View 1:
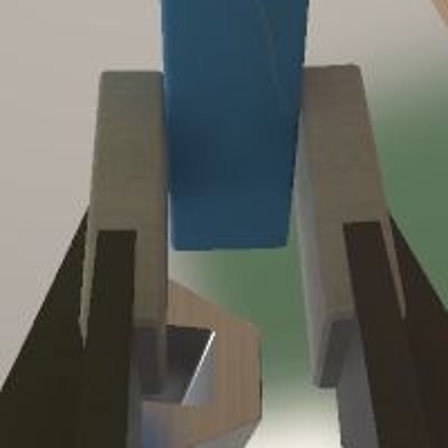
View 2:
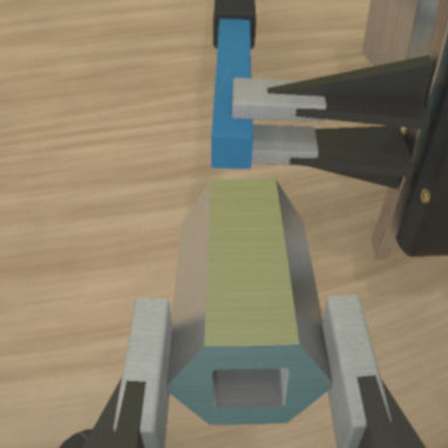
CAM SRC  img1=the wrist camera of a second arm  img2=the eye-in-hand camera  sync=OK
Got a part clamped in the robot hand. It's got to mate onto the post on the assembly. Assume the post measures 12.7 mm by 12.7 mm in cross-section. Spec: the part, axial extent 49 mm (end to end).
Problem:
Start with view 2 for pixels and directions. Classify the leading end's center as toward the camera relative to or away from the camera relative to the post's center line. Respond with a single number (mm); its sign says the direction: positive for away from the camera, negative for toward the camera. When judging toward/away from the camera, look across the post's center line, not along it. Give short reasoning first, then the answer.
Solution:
View 2: leading end at (242, 222), post at (231, 153)
View 1: leading end at (165, 362), post at (227, 205)
Let g be the gap along the axis, d the offset away from view 2's camera, and s the offset to the right in view 2
s ≈ 3.3 mm
In view 2 it looks 17.0 mm out along the axis: 0.67 g + 0.74 d - 0.01 s = 17.0
In view 1 it looks -7.7 mm across the axis (right is positive): 1.0 d + 0.03 s = -7.7
Solving: g = 34.0 mm, d = -7.8 mm
Final answer: -7.8

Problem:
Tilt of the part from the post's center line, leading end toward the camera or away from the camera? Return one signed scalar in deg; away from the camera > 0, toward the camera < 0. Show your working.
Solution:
If it were straight, the part would be seen about 50° from end-on
It's seen about 38° from end-on
Its back end leans 50 - 38 = 12° toward the camera, so its leading end points away from the camera
Final answer: 12

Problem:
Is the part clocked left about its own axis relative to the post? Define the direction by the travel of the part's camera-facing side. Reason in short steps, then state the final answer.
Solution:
Across its leading end, its midline runs from (185, 222) to (299, 221)
Matched to the post, that would run from (185, 221) to (299, 222)
So it's rolled about 2° left
Final answer: yes

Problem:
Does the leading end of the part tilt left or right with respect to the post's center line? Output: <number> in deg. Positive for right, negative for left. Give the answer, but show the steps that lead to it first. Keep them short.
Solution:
Leading end at (242, 222)
30 mm back along its center line: (246, 311)
If it were straight, that would be at (242, 327)
The difference has a component of 3.7 px right
At about 4.83 px/mm, that's 3.7 / 4.83 = 0.8 mm
Its back end leans asin(0.8 / 30) = 2° that way, so its leading end points left
Final answer: -2
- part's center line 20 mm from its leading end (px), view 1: (142, 420)
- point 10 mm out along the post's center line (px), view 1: (226, 252)
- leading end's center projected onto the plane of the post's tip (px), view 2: (242, 134)
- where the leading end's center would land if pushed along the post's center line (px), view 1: (157, 227)

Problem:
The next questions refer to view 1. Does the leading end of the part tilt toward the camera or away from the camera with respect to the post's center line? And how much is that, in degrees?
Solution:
away, 1°
